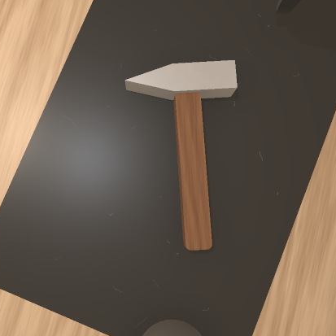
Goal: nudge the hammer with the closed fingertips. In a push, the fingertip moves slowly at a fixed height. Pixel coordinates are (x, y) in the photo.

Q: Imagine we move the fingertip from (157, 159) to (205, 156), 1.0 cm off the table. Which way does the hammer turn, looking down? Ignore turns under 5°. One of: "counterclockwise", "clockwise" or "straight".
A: counterclockwise

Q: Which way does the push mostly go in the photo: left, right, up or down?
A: right
